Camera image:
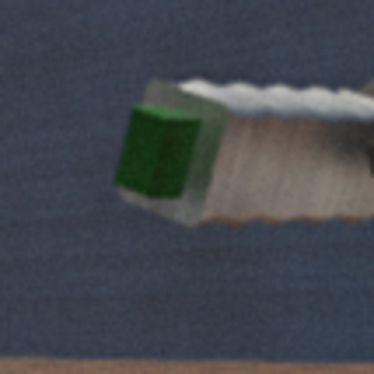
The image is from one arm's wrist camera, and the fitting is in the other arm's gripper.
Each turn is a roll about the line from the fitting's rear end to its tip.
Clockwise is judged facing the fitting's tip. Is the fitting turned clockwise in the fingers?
Yes
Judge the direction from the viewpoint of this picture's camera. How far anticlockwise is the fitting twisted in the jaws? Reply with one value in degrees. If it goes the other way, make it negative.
-22
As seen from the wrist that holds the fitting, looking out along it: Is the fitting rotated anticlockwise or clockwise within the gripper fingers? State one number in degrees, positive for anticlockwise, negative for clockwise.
+22
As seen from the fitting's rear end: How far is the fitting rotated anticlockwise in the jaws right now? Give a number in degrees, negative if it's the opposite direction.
+22
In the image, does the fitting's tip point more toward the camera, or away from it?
Toward
